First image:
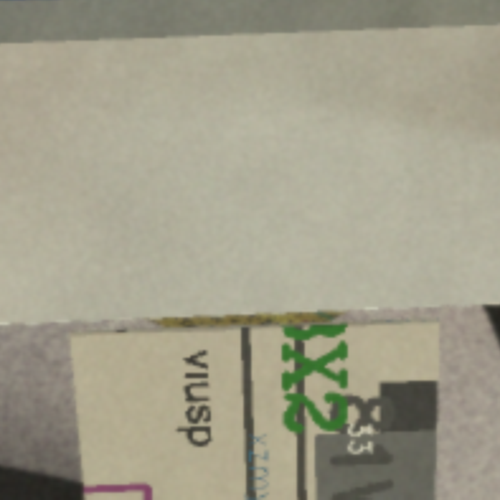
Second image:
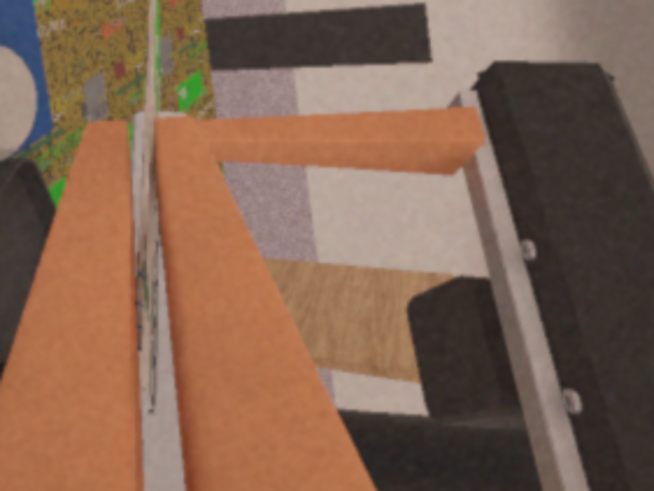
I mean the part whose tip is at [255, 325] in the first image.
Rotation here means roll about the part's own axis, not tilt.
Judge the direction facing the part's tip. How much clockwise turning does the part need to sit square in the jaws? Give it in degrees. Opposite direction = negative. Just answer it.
+6

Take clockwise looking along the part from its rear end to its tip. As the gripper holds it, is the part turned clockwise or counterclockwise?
Clockwise

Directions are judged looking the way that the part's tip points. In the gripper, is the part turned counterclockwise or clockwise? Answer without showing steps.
Clockwise
